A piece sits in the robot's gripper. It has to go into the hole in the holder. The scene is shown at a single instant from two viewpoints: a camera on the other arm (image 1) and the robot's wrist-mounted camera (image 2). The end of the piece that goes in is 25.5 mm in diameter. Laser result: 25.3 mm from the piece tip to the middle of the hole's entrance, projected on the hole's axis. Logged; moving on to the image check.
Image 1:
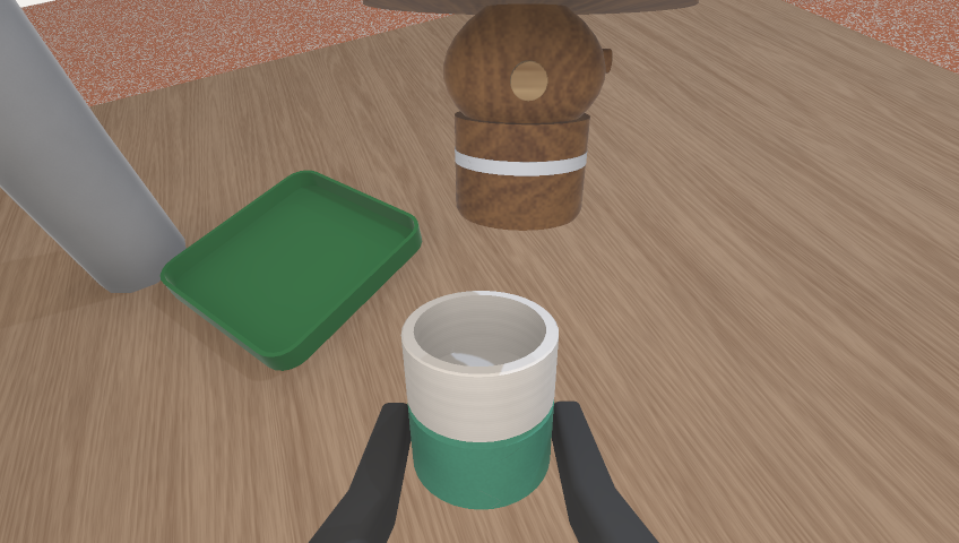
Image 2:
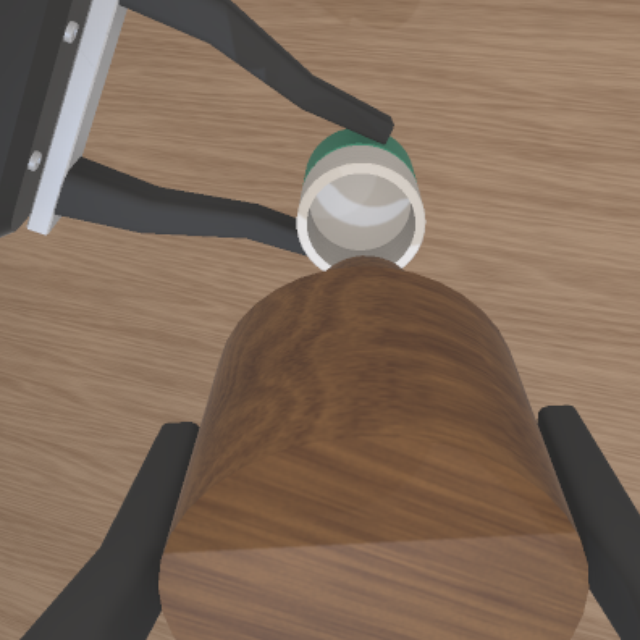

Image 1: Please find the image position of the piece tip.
[517, 210]
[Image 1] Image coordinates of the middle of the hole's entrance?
[479, 326]
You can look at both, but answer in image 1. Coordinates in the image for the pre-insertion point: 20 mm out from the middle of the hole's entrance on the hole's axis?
[478, 242]
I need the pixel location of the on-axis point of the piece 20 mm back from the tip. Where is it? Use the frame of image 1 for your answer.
[521, 108]
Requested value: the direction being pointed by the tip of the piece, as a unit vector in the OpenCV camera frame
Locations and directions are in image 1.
[0.00, 0.91, 0.42]
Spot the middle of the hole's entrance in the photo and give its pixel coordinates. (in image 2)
[361, 225]
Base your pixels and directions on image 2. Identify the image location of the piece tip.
[364, 301]
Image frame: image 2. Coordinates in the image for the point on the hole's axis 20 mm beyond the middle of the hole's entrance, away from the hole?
[362, 257]
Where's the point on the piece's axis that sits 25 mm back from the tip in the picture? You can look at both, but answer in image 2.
[367, 361]
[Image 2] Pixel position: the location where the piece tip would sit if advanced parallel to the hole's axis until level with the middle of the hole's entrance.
[363, 256]
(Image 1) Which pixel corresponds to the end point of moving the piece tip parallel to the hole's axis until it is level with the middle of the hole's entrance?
[515, 316]
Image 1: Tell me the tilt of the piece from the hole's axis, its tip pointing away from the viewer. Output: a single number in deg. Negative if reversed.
-1
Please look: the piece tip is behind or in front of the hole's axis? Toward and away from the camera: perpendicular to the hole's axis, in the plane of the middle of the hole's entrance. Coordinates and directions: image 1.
Behind
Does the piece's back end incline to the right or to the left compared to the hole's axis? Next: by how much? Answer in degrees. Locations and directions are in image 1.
1 deg right
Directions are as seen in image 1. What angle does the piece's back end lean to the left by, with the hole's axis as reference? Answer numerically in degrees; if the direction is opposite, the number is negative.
-1
